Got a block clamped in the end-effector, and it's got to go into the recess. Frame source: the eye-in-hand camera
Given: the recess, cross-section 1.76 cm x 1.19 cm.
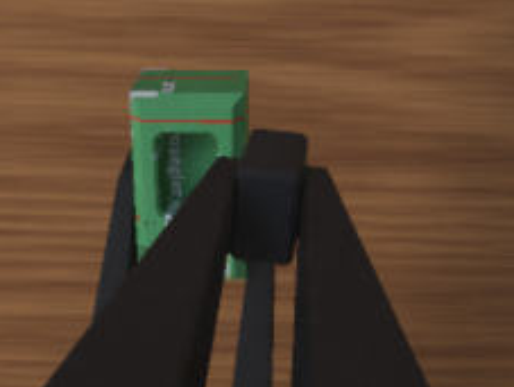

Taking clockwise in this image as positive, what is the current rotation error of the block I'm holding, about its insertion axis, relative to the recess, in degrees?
+4°
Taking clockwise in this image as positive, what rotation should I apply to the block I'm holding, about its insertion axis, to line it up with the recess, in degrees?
-4°
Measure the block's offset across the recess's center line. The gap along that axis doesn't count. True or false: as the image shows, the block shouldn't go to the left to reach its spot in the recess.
False
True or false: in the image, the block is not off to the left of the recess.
True
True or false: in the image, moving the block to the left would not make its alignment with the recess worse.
True
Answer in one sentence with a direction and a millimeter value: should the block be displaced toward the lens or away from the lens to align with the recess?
It should be displaced 6.0 mm away from the lens.
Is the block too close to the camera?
Yes.
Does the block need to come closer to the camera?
No.
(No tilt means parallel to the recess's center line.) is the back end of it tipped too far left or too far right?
left
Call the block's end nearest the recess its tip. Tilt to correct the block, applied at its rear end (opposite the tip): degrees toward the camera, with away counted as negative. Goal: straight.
-2°
